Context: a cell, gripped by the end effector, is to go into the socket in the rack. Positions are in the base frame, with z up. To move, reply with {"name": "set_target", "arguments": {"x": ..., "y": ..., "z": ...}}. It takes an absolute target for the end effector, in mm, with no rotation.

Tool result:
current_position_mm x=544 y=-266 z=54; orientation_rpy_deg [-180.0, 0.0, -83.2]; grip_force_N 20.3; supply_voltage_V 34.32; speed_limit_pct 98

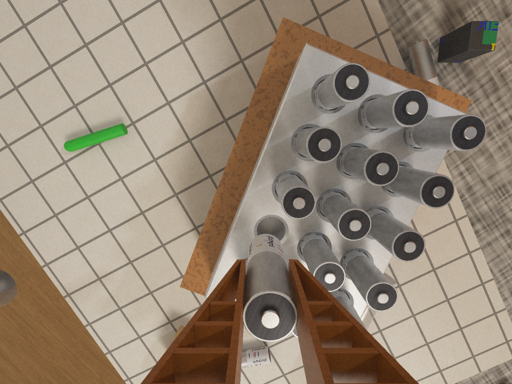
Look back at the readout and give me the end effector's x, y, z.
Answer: x=544 y=-266 z=54
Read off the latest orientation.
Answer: [-180.0, 0.0, -83.2]
